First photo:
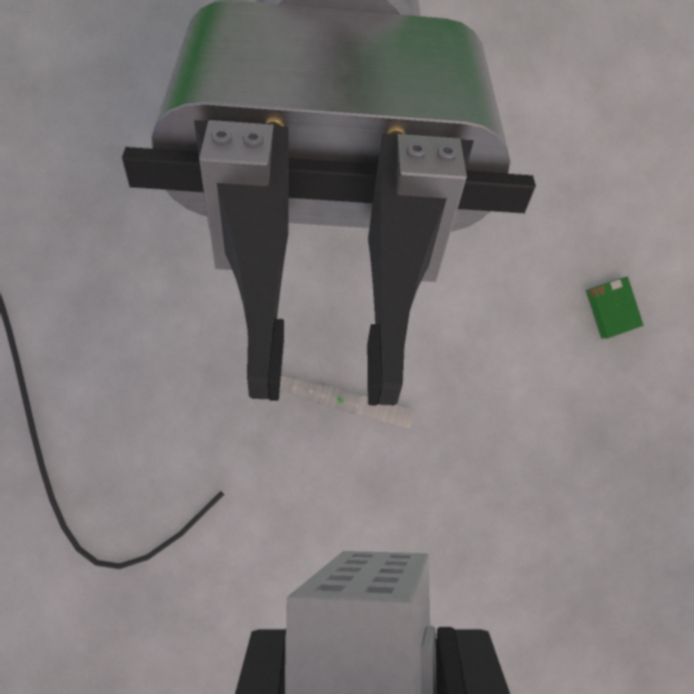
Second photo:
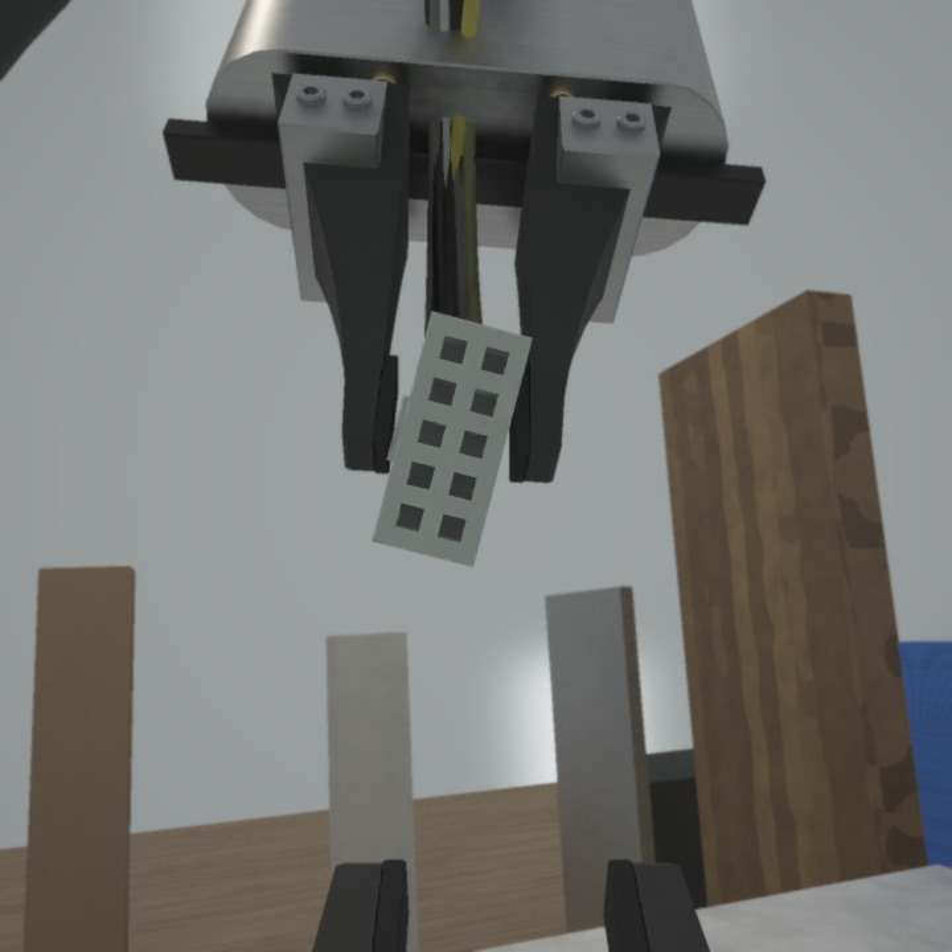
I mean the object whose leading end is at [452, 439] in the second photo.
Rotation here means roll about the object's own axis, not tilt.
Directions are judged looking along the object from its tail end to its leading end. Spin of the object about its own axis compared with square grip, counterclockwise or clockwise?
Counterclockwise
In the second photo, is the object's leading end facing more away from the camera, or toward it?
Toward
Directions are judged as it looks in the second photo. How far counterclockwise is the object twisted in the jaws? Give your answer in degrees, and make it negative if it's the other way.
-11
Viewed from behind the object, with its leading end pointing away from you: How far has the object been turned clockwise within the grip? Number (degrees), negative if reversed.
-11
